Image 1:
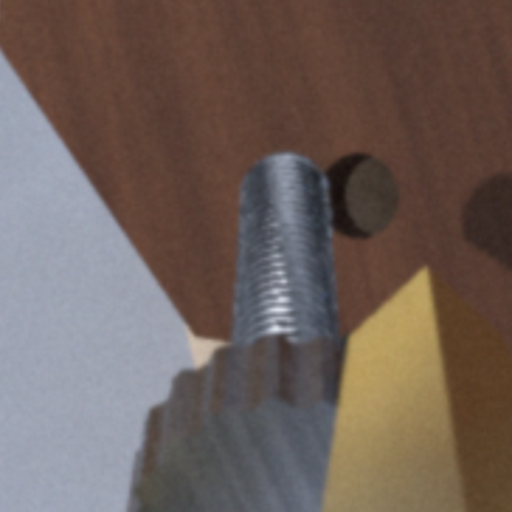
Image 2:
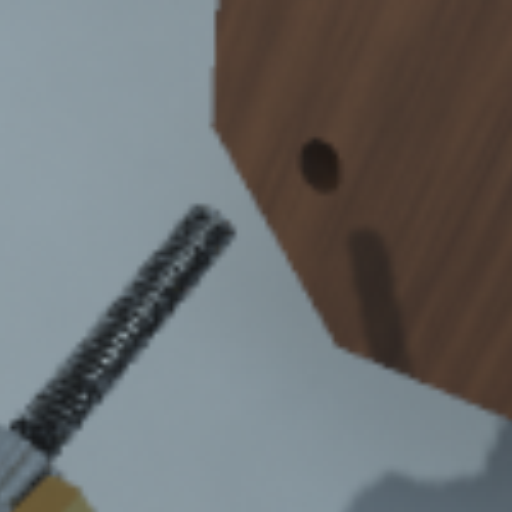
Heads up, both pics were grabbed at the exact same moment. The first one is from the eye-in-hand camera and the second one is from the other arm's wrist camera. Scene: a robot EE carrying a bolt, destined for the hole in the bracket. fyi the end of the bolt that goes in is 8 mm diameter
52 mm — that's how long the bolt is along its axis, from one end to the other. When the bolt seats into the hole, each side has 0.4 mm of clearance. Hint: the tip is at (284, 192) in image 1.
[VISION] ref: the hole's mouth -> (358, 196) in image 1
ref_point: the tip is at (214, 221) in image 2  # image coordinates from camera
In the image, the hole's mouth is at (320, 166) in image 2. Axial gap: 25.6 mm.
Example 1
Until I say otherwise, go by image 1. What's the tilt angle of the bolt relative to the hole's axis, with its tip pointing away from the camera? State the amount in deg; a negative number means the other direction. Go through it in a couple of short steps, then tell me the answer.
Tip at (284, 192)
30 mm back along its center line: (285, 358)
If it were straight, that would be at (120, 192)
The difference has a component of 136.8 px nearer to the camera
At about 12.53 px/mm, that's 136.8 / 12.53 = 10.9 mm
Its tail end leans asin(10.9 / 30) = 21° that way, so its tip points further from the camera
Answer: 21
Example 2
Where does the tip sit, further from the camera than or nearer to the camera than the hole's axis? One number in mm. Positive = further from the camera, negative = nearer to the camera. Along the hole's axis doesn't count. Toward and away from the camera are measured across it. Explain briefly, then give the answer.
Image 1: tip at (284, 192), hole at (358, 196)
Image 2: tip at (214, 221), hole at (320, 166)
Let g be the gap along the axis, d the offset away from image 1's camera, and s the offset downward in image 1
s ≈ -0.4 mm
In image 1 it looks 6.5 mm out along the axis: 0.36 g + 0.93 d = 6.5
In image 2 it looks 17.1 mm out along the axis: 0.7 g + 0.26 d + 0.66 s = 17.1
Solving: g = 25.9 mm, d = -3.1 mm
Answer: -3.1
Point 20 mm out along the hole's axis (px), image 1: (281, 196)
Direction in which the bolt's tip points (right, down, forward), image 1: [0.00, -0.30, 0.95]
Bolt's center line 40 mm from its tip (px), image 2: (39, 434)
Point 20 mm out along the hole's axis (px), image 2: (229, 198)
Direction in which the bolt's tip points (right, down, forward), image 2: [0.50, -0.68, 0.54]
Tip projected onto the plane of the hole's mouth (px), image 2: (331, 179)
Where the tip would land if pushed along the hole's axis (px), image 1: (384, 192)
